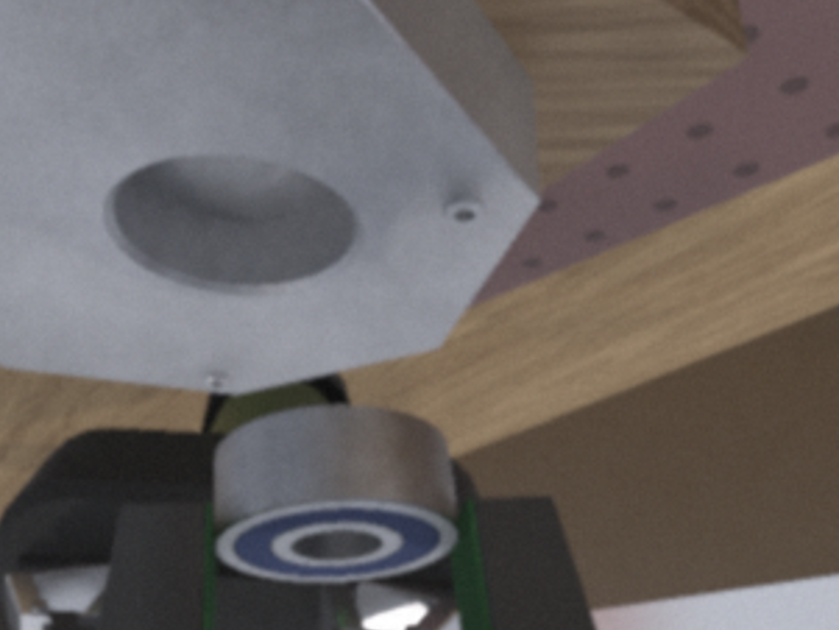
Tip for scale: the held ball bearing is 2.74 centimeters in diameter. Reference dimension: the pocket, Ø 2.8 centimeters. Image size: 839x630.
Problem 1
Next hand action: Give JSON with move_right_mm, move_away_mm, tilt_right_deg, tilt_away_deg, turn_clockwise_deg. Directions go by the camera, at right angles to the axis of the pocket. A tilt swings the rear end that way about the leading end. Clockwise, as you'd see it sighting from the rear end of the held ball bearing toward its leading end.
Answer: {"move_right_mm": -13.5, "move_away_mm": -13.3, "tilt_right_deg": -6, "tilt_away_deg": 6, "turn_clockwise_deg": 0}
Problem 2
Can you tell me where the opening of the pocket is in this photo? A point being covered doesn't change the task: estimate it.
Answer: (233, 234)
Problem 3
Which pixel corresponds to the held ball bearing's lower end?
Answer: (331, 458)
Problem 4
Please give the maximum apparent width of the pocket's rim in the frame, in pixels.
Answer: 243 px
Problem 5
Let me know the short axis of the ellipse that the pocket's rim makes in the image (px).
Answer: 128 px
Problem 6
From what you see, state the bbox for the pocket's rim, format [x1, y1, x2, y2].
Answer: [111, 160, 354, 291]
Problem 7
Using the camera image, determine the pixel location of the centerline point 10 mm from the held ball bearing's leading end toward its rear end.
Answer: (336, 540)
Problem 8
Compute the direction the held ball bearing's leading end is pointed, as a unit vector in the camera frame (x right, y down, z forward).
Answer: [-0.03, -0.84, 0.54]
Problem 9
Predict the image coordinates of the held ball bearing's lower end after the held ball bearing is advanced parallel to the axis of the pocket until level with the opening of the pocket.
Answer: (339, 297)
